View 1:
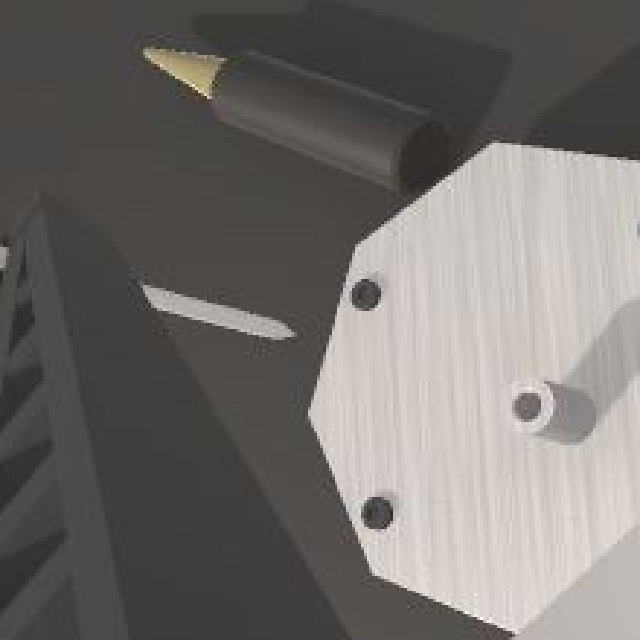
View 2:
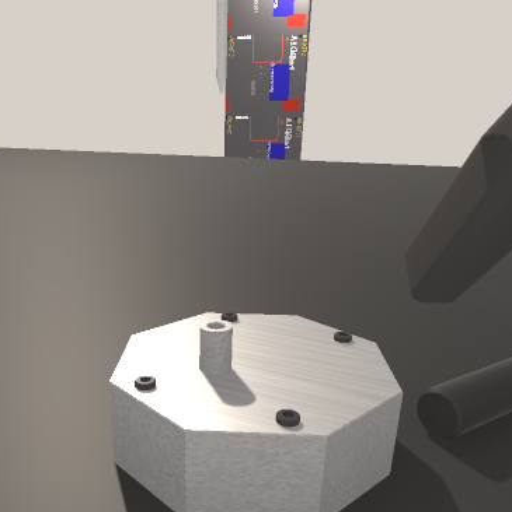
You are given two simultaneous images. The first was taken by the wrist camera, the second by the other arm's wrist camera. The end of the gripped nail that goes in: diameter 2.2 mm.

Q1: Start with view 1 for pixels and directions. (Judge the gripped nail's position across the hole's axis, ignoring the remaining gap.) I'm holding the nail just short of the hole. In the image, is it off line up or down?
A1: up

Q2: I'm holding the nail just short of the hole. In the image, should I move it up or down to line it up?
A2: down

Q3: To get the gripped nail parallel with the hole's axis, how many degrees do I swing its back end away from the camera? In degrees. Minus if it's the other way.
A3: 0

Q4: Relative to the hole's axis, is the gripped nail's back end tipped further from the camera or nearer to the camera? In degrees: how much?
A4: 0°
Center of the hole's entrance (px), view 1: (526, 405)
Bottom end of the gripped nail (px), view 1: (294, 334)
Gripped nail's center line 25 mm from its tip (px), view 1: (149, 296)
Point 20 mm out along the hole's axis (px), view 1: (447, 384)
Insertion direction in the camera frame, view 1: [0.73, 0.19, 0.65]
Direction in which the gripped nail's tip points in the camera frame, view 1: [0.73, 0.19, 0.65]
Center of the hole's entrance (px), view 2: (216, 325)
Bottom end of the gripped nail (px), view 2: (221, 93)
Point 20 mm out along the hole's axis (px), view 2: (217, 248)
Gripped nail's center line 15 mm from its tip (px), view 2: (222, 13)
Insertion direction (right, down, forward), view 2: [-0.01, 0.92, 0.39]
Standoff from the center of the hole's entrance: 53.8 mm
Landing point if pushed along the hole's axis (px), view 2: (217, 327)
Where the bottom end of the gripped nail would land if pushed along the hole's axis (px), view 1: (531, 399)
